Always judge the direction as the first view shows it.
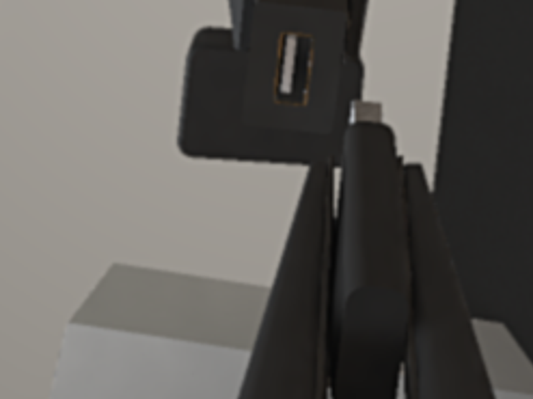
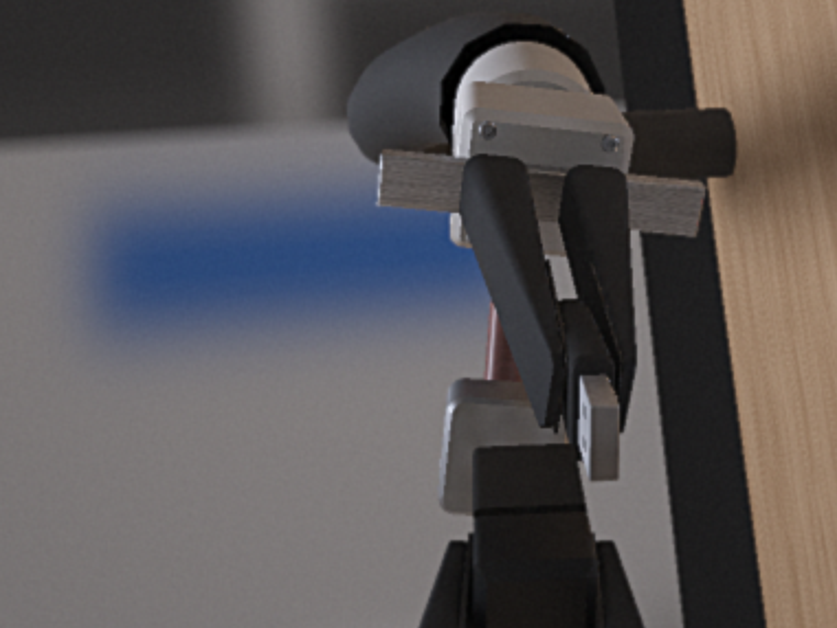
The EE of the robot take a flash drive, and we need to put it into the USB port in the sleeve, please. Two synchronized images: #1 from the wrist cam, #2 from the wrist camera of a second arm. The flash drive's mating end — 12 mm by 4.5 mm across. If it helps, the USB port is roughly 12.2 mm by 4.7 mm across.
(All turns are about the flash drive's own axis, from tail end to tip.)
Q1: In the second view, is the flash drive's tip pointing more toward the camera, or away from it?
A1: Toward
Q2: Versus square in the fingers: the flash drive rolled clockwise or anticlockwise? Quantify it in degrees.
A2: Clockwise, 6.9°
